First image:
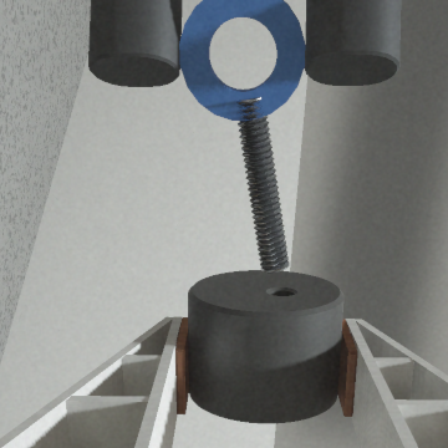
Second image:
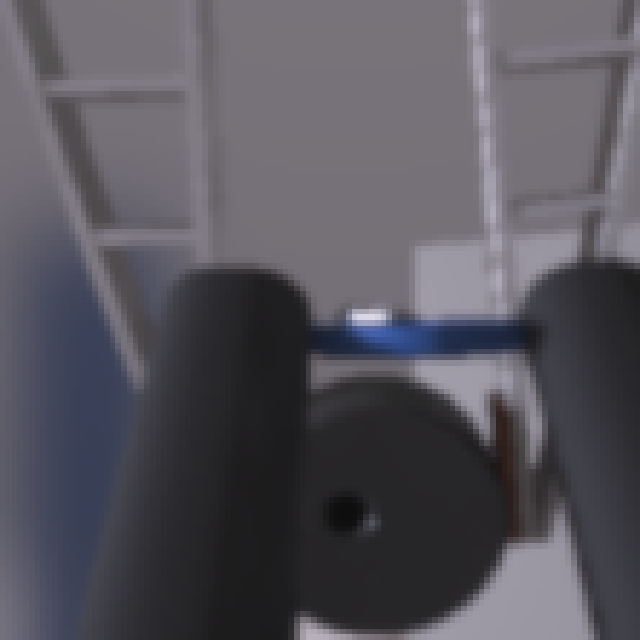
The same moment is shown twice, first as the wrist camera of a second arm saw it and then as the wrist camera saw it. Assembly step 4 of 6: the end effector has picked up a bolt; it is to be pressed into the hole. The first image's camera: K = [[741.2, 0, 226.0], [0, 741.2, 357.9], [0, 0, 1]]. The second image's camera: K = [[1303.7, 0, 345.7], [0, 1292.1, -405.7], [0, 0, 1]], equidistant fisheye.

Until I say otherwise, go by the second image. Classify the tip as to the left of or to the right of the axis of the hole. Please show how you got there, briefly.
Tip at [354, 326], hole at [348, 515]
Gap along the axis ≈ 12.0 mm
Pushed straight in, it lands at [355, 313]
Its miss has a component of 6.9 px to the right
Scale that way ≈ 8.31 px/mm
Offset = 6.9 / 8.31 = 0.8 mm
=> Right
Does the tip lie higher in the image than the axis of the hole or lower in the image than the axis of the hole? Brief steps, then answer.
Tip at [354, 326], hole at [348, 515]
Gap along the axis ≈ 12.0 mm
Pushed straight in, it lands at [355, 313]
Its miss has a component of 202.3 px toward the top of the picture
Scale that way ≈ 7.53 px/mm
Offset = 202.3 / 7.53 = 26.9 mm
=> Higher
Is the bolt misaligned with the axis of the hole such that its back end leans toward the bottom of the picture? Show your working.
Tip at [354, 326]
30 mm back along its center line: [408, 336]
If it were straight, that would be at [352, 369]
The difference has a component of 31.2 px toward the top of the picture
At about 10.27 px/mm, that's 31.2 / 10.27 = 3.0 mm
Its back end leans asin(3.0 / 30) = 6° that way, so its tip points toward the bottom of the picture
=> No
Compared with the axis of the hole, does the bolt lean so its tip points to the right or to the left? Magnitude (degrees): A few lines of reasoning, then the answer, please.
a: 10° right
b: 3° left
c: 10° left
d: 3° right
Tip at [354, 326]
30 mm back along its center line: [408, 336]
If it were straight, that would be at [352, 369]
The difference has a component of 56.6 px to the right
At about 11.13 px/mm, that's 56.6 / 11.13 = 5.1 mm
Its back end leans asin(5.1 / 30) = 10° that way, so its tip points to the left
=> c
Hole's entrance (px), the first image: [281, 291]
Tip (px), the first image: [275, 267]
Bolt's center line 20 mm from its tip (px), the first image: [256, 147]
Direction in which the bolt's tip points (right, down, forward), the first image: [0.17, 0.88, 0.44]
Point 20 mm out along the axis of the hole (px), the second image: [346, 562]
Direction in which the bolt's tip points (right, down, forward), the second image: [-0.16, 0.50, 0.85]
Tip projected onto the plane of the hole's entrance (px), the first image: [273, 335]
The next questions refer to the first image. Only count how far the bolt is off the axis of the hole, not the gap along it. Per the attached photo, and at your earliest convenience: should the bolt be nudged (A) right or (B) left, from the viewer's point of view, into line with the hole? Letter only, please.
A
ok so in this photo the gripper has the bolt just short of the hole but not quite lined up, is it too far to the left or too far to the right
too far to the left
